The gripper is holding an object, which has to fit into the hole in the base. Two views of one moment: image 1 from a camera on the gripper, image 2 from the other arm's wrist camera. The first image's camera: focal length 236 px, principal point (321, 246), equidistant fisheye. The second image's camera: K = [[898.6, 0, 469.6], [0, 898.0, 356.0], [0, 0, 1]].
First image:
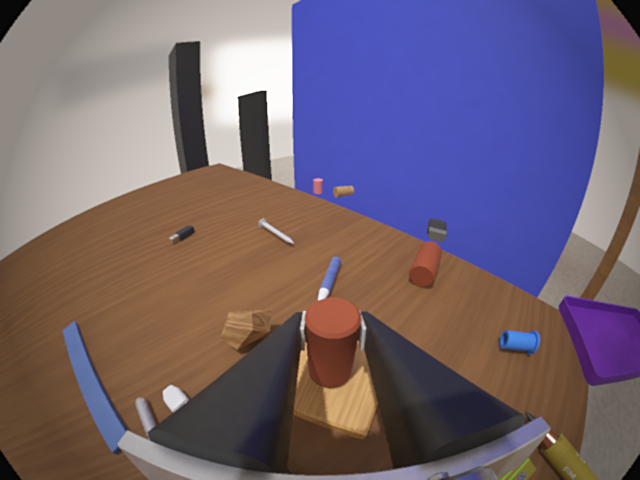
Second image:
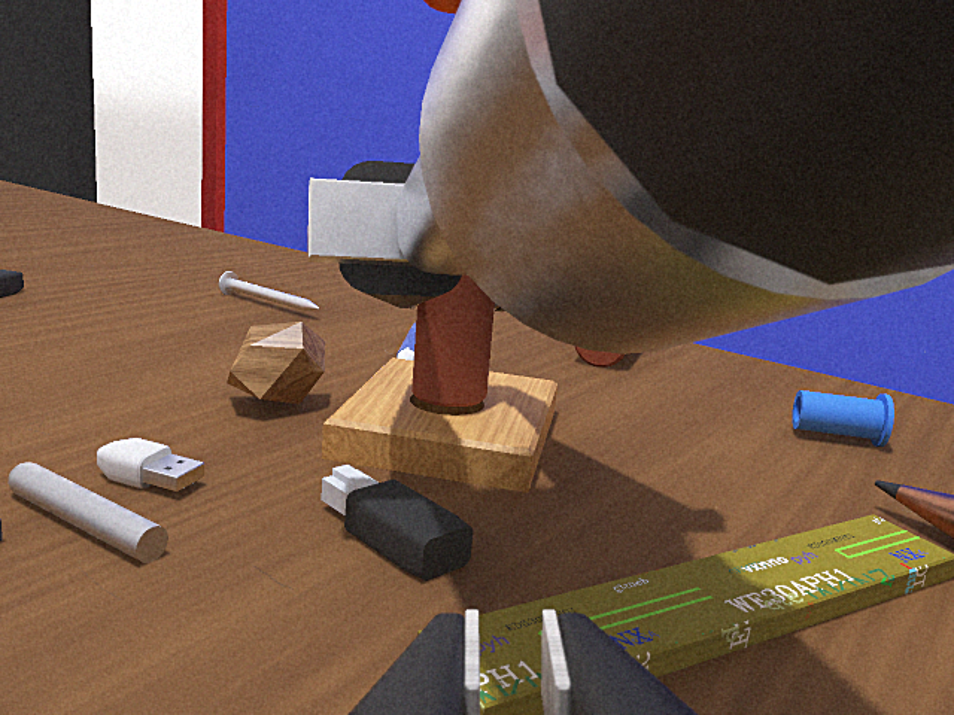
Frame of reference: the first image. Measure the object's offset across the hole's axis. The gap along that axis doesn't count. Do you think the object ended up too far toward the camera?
Yes
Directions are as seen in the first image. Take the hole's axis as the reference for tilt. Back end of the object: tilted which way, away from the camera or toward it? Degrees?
Away from the camera, 3°
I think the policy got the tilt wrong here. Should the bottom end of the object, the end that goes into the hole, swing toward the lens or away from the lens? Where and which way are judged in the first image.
away
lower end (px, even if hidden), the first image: (330, 369)
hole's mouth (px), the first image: (329, 368)
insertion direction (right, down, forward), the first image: [0.00, 0.84, 0.54]
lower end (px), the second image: (449, 397)
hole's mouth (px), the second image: (447, 401)
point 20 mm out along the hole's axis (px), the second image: (452, 345)
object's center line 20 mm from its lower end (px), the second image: (453, 339)
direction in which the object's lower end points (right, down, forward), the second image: [-0.08, 0.97, 0.23]
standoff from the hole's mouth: 2.3 mm
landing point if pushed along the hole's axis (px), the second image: (448, 403)
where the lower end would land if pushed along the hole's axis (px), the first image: (329, 371)
